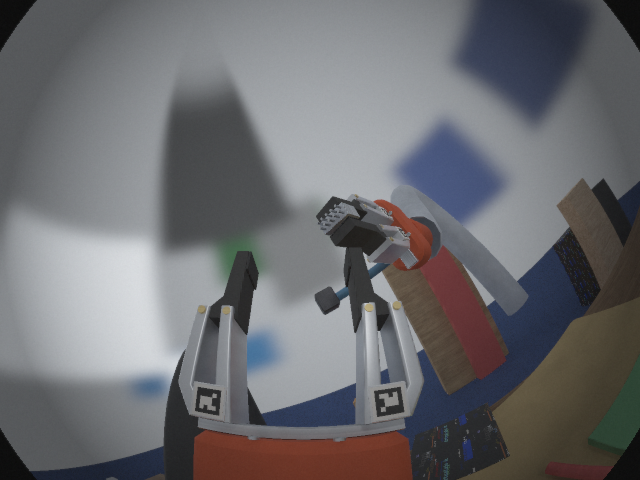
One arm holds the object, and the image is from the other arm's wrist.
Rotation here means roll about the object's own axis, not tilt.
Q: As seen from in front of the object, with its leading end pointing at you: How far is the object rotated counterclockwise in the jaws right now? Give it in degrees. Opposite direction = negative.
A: -6

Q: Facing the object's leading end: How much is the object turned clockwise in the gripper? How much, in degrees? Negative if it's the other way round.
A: 6
